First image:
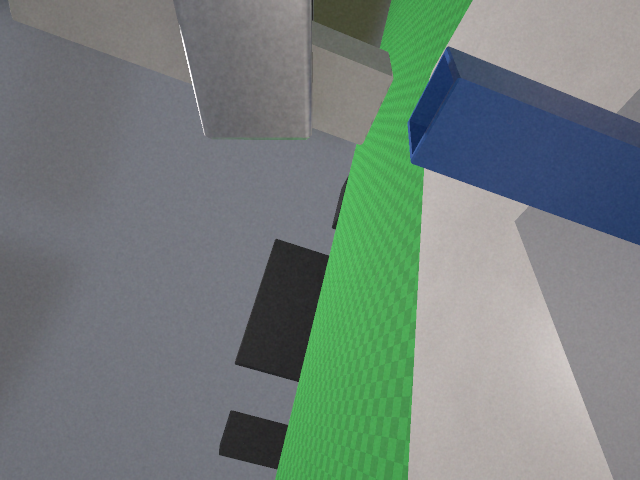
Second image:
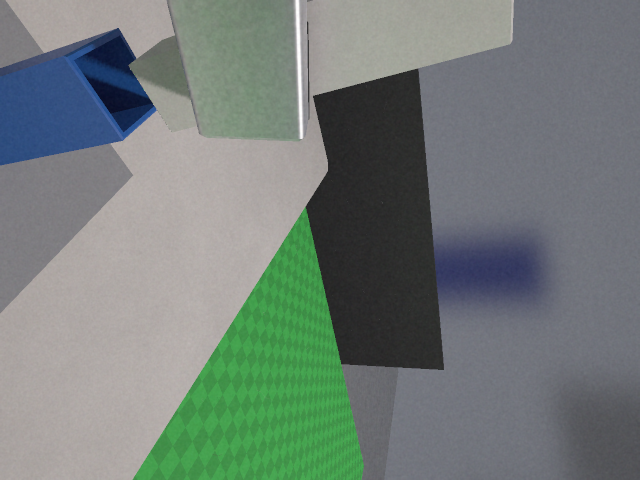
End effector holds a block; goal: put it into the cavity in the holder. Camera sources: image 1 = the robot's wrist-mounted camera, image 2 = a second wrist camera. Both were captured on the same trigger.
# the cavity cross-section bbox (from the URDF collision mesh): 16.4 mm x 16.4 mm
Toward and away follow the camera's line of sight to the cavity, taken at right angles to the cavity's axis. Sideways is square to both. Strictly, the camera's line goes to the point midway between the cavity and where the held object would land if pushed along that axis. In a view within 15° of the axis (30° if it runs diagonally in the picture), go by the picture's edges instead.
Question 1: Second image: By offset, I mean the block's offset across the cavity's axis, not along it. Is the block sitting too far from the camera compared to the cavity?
Yes
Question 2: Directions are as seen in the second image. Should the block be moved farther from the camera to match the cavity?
No
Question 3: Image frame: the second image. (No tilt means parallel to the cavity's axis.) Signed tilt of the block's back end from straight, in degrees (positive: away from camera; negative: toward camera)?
+3°
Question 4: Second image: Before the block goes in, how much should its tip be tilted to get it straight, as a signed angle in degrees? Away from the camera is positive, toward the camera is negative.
+3°
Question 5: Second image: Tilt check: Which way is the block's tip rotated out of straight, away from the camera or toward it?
The tip is rotated 3° toward the camera.
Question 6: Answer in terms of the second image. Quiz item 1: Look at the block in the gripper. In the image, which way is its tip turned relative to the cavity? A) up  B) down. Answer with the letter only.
B
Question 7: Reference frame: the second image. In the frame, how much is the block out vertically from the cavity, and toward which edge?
3 mm, toward the bottom edge
